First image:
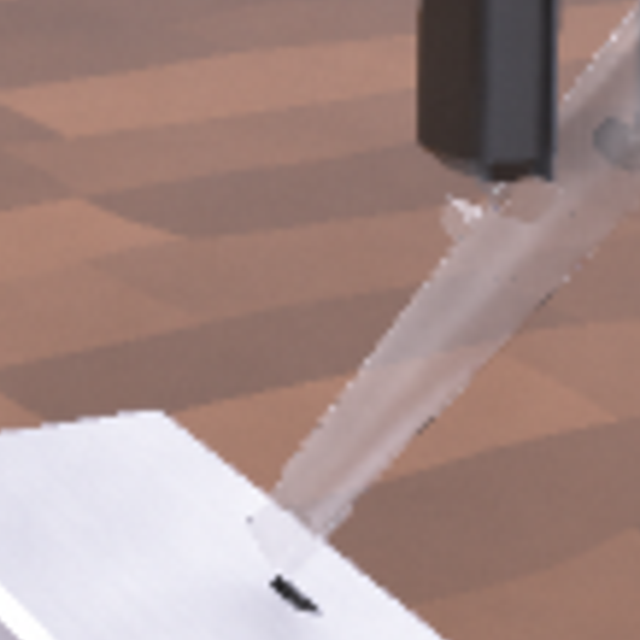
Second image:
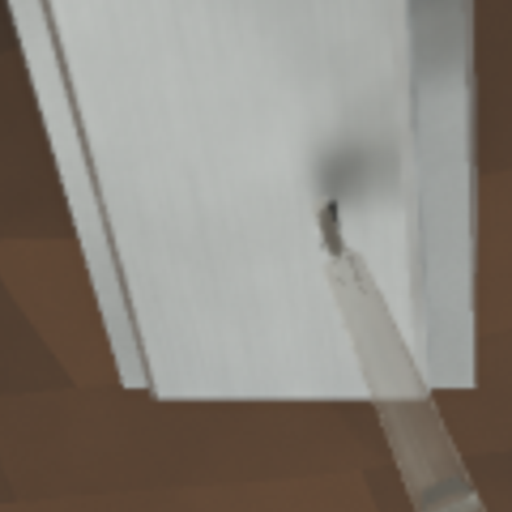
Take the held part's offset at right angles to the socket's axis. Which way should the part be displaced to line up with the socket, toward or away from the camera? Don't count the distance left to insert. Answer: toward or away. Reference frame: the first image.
toward

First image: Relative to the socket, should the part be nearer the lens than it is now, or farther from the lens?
Nearer

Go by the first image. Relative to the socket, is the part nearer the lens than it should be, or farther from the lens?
Farther

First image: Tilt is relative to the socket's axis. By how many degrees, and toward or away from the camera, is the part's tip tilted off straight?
8 degrees, away from the camera.

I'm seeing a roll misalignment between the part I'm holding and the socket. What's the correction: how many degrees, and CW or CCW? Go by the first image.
7° CW

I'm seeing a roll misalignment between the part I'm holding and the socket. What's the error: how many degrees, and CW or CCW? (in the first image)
7° CCW

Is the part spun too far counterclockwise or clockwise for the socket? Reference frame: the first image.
Counterclockwise

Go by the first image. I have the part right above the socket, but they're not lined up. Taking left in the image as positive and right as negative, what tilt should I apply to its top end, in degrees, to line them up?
32°

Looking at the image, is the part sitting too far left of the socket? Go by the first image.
Yes
